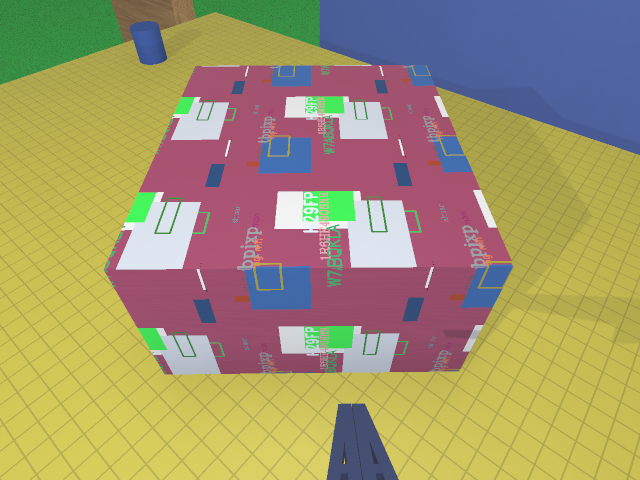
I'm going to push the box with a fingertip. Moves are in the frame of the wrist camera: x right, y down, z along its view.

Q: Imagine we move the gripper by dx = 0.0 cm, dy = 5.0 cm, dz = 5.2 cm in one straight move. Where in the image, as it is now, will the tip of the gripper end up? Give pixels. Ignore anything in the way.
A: (342, 476)

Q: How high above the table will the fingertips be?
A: 0.7 cm

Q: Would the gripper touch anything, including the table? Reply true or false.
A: false
